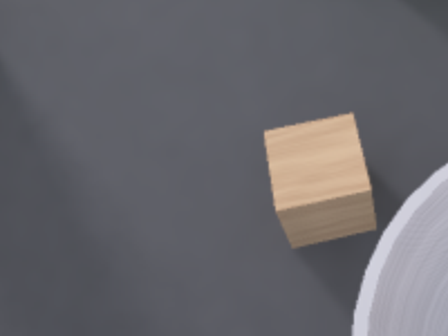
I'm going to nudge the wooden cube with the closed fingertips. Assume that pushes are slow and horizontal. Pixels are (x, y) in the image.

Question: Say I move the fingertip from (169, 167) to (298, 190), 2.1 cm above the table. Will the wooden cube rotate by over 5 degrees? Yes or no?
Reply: Yes
